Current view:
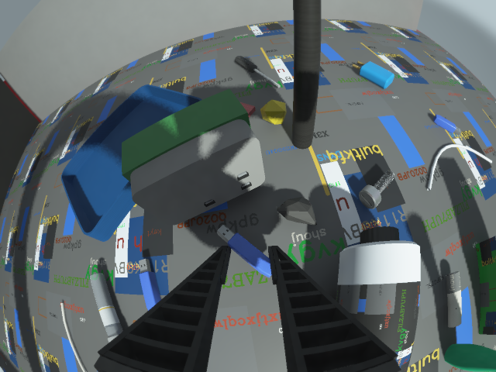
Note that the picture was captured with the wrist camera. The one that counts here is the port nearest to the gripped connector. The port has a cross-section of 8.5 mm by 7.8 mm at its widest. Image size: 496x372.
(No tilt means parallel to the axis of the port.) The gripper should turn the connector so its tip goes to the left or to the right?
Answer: So the tip goes to the right.
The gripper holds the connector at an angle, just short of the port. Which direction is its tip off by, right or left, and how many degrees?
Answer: Left, 25 degrees
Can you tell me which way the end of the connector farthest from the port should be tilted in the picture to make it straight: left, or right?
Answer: Left
